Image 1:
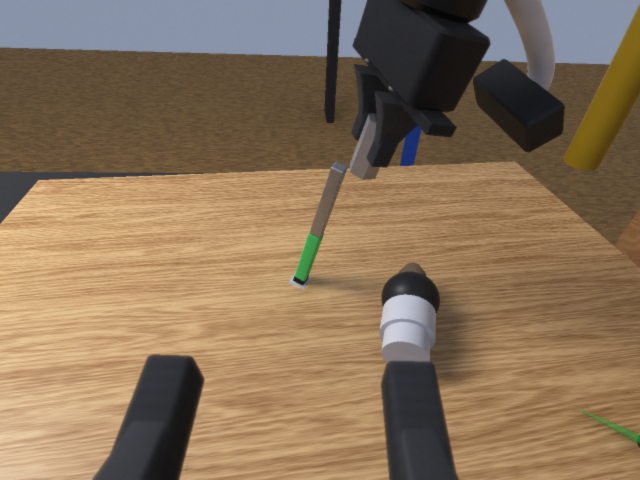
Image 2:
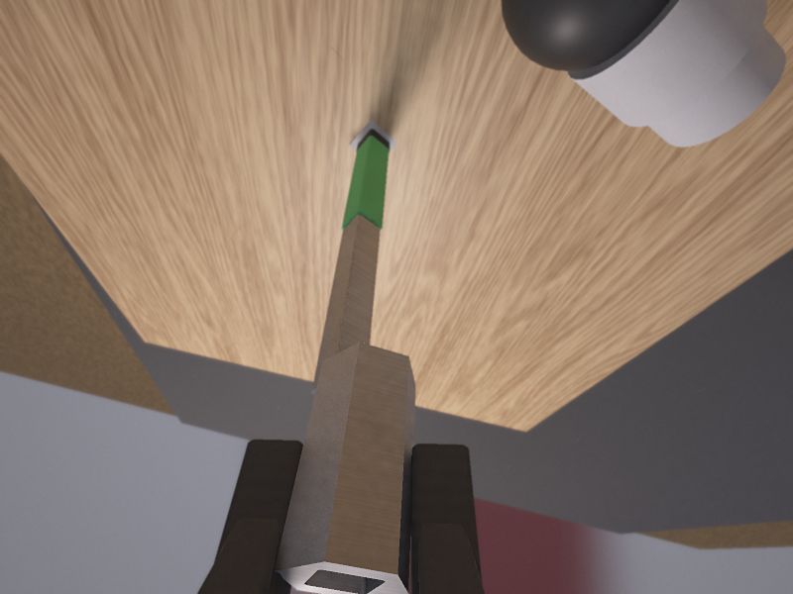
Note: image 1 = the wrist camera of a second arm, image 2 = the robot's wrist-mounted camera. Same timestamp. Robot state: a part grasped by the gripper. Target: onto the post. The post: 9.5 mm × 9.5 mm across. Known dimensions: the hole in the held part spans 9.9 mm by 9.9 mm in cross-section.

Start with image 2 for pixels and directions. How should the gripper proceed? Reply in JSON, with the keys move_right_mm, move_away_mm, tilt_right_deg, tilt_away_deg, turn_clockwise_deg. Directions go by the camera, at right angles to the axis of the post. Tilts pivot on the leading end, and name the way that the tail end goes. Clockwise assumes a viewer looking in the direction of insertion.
{"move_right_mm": -6.6, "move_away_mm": 14.0, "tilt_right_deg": 2, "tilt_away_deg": 1, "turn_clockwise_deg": 20}
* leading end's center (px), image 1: (362, 171)
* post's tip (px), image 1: (339, 166)
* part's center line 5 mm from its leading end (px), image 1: (364, 165)
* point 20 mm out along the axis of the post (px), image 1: (348, 141)
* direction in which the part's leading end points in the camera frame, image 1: [-0.27, 0.71, 0.65]
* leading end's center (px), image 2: (370, 372)
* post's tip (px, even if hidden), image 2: (337, 395)
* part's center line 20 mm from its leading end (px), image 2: (358, 466)
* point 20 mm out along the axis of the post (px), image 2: (325, 481)
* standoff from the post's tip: 2.5 mm
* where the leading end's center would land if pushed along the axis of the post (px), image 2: (371, 363)
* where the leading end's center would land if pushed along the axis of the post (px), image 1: (360, 174)
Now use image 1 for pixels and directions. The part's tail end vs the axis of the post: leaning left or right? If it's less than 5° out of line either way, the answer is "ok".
ok
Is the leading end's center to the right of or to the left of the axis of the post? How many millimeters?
15.4 mm right
